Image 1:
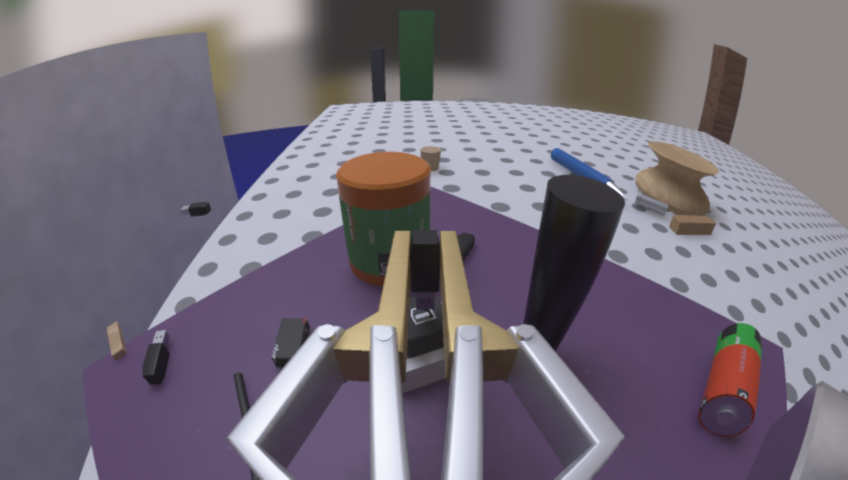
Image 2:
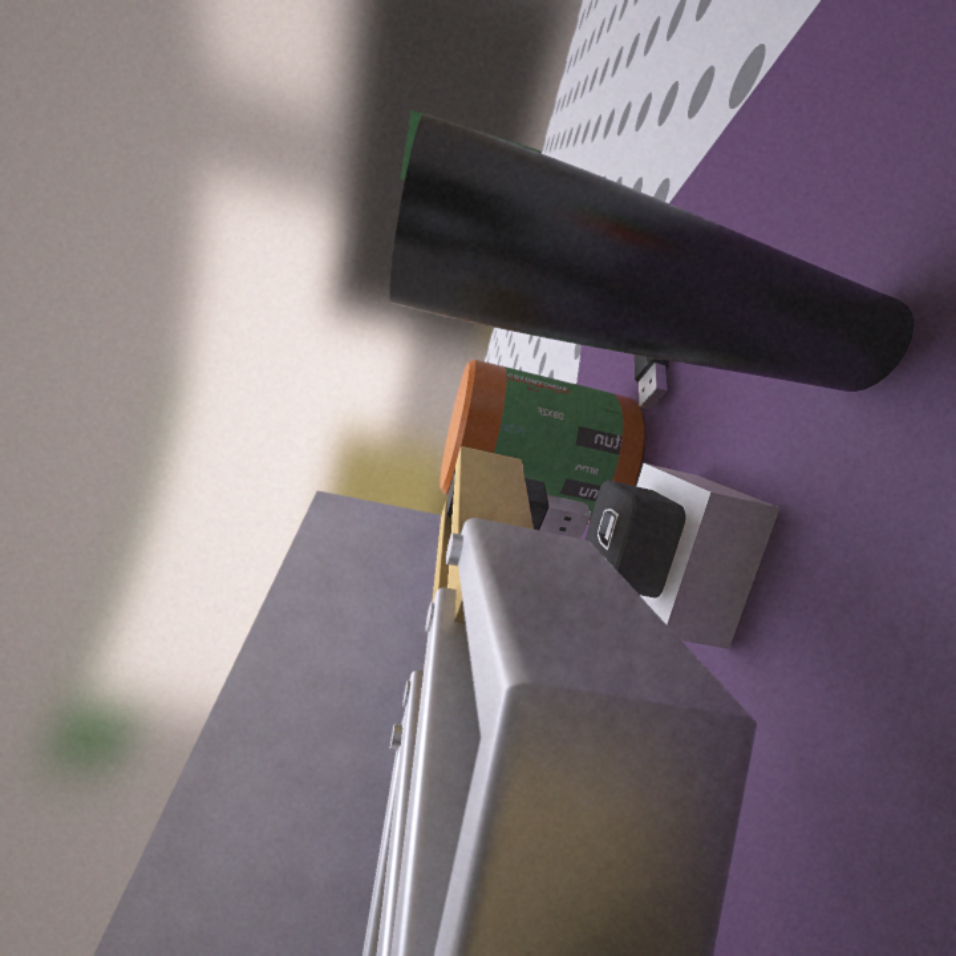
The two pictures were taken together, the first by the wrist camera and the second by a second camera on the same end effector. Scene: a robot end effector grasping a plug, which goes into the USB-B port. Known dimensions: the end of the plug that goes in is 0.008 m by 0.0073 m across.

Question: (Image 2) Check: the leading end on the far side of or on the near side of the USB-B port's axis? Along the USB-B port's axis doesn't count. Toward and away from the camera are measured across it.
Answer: Near side
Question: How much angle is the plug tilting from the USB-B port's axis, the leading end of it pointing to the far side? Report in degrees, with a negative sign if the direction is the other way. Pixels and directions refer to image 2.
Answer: 0
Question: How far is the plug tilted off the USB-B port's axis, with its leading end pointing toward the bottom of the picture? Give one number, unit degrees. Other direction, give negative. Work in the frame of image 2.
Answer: 0
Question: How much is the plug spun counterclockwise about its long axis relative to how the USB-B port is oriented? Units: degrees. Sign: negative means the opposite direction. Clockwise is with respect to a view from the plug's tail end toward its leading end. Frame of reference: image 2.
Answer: -23
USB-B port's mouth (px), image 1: [422, 314]
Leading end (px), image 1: [425, 304]
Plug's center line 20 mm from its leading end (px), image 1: [425, 269]
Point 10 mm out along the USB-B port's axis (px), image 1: [422, 298]
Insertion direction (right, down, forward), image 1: [0.00, 0.83, 0.56]
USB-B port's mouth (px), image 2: [606, 527]
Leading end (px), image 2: [583, 519]
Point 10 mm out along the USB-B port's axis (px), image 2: [571, 519]
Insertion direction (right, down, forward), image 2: [0.97, 0.21, 0.14]
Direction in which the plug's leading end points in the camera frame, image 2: [0.97, 0.21, 0.14]
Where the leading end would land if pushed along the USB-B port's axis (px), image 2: [609, 524]
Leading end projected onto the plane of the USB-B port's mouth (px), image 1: [425, 315]
